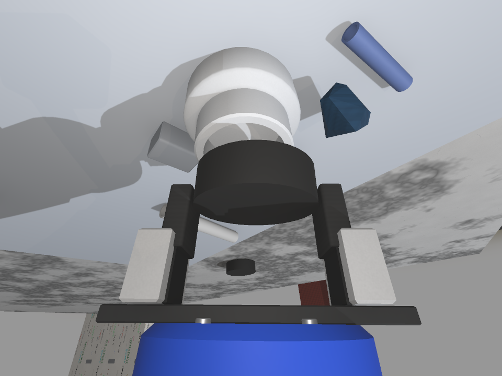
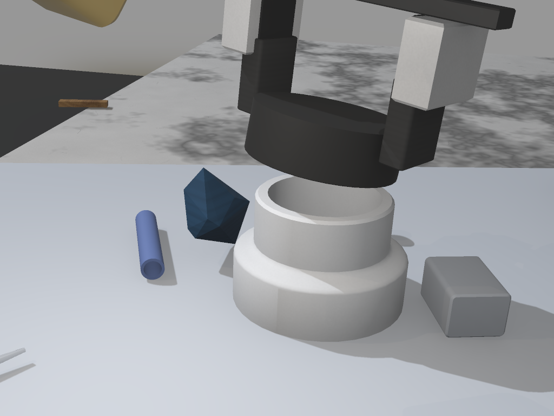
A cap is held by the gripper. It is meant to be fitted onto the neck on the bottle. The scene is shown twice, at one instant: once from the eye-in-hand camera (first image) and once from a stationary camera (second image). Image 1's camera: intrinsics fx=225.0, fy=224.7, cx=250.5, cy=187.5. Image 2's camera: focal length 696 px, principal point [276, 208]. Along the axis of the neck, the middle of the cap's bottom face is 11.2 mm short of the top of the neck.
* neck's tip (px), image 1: [244, 154]
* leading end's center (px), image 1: [255, 173]
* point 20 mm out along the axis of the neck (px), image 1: [246, 186]
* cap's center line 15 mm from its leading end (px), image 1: [255, 201]
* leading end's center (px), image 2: [320, 161]
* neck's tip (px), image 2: [324, 194]
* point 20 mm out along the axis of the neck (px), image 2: [328, 143]
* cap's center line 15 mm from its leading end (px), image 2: [329, 122]
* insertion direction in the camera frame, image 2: [-0.04, 0.92, 0.38]
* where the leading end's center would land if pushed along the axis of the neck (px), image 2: [318, 189]
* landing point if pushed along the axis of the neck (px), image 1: [254, 157]
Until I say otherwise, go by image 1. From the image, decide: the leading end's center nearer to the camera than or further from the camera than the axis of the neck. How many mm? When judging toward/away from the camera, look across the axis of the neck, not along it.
further, 2.5 mm
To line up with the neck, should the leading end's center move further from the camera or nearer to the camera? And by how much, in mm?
nearer, 2.5 mm
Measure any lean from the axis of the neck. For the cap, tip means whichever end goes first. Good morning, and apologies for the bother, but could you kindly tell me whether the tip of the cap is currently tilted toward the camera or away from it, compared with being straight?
Toward
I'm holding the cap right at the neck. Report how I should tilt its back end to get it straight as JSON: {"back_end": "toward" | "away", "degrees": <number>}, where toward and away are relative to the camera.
{"back_end": "toward", "degrees": 9}
